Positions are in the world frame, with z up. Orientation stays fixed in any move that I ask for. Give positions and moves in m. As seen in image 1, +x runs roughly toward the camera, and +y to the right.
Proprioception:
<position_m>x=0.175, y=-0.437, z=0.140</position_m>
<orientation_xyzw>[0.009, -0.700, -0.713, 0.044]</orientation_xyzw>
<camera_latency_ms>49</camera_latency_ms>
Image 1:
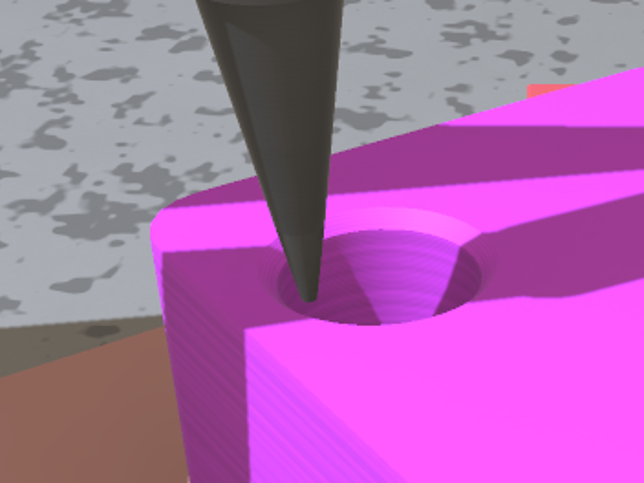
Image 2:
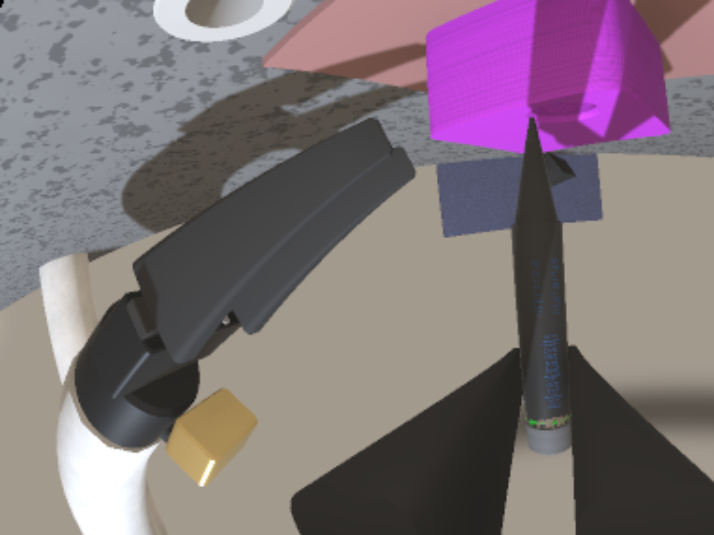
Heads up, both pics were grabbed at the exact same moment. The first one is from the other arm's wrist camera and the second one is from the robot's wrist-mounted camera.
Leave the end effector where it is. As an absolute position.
x=0.175, y=-0.437, z=0.140
